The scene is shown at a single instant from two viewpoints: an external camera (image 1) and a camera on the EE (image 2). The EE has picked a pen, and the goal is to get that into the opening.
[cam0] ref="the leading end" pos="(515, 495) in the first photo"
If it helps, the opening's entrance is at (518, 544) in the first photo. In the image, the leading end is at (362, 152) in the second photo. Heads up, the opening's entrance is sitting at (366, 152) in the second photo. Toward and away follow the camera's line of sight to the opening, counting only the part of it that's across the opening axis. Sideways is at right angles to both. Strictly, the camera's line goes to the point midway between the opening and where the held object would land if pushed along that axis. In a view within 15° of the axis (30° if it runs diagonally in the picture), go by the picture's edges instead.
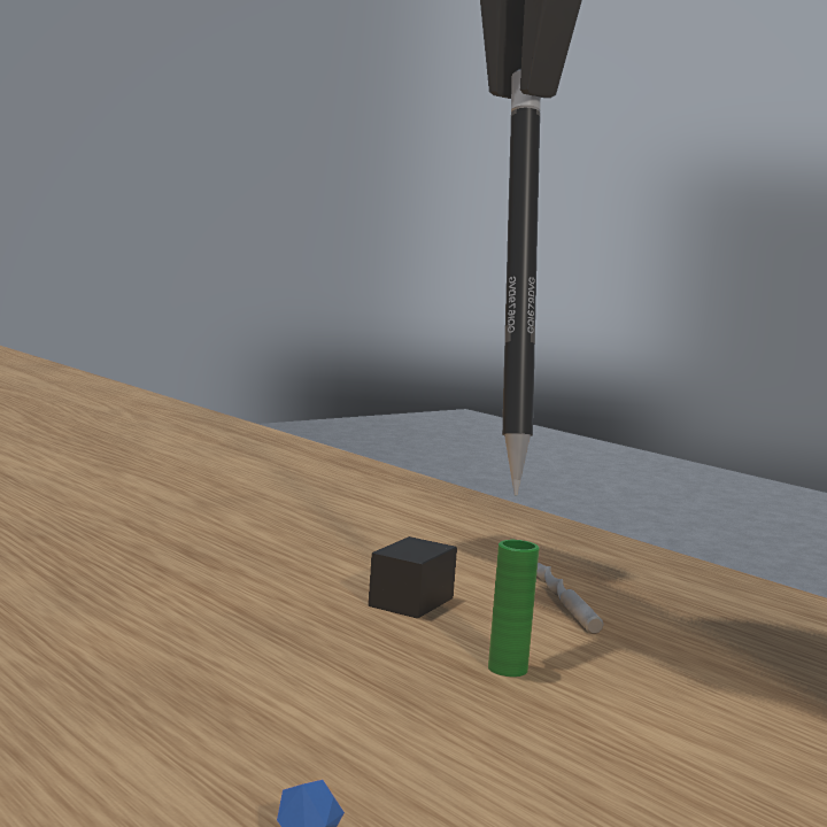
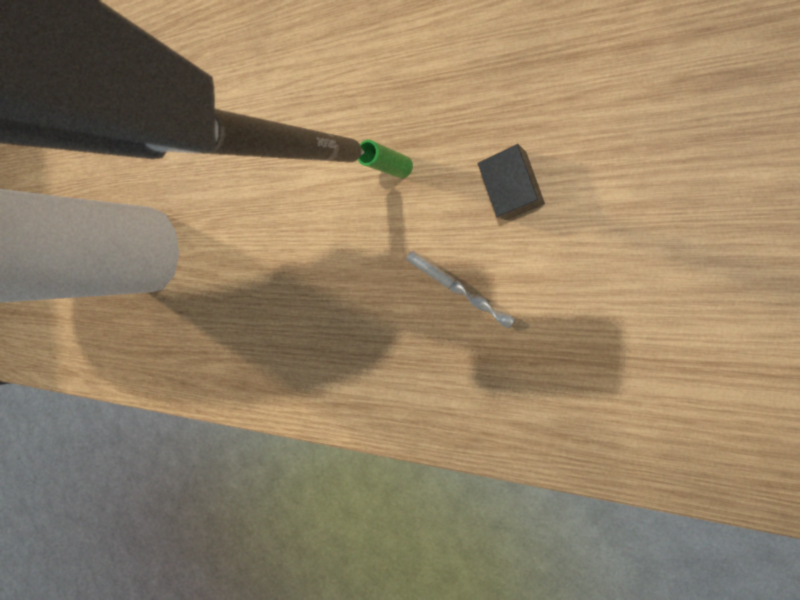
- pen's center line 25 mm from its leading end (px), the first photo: (517, 421)
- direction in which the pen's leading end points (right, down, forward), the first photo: [-0.04, 0.99, -0.14]
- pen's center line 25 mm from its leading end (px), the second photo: (347, 150)
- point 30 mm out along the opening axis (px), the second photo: (335, 139)
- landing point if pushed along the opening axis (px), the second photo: (377, 158)
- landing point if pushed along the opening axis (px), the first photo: (512, 538)
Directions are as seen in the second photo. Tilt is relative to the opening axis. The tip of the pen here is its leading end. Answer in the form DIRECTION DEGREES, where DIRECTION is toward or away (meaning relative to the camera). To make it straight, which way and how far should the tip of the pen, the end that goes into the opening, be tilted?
toward 17
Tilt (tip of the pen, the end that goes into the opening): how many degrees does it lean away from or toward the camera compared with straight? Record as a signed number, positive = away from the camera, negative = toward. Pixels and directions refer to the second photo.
17°
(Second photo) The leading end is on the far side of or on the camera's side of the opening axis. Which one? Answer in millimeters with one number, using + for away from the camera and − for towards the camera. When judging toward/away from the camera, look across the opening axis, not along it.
-7.1
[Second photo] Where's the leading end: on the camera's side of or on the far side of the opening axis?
camera's side
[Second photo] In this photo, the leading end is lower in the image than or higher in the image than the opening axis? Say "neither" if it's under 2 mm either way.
neither
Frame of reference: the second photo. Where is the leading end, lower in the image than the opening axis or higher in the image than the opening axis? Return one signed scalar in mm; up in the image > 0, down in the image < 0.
-0.5
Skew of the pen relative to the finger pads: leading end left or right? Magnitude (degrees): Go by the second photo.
14° left
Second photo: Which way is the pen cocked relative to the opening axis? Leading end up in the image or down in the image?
up
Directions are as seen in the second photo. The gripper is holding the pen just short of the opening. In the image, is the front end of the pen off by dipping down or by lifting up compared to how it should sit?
up
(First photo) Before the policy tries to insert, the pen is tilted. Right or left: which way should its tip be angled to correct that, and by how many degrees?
Left, 4 degrees
